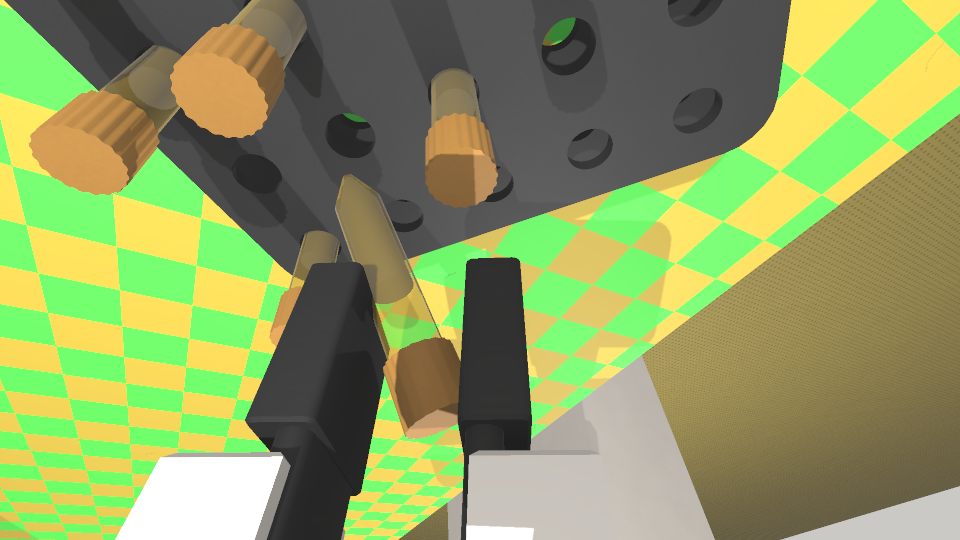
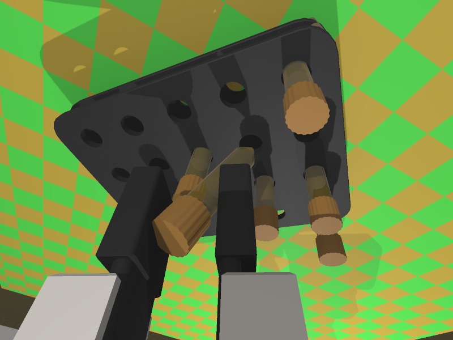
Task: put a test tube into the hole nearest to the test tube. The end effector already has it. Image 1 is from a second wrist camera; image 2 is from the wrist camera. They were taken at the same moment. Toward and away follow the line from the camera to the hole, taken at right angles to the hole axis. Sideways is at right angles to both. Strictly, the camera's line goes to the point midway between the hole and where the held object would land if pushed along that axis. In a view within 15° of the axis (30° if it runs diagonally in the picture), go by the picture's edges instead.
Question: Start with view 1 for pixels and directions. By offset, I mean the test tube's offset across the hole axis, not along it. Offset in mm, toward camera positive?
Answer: -4.5 mm
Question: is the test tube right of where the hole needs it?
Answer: yes
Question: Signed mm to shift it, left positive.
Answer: 1.6 mm
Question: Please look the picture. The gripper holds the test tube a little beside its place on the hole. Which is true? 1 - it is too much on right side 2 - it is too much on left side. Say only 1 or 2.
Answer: 1
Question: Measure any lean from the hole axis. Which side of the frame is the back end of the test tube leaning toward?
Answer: Right
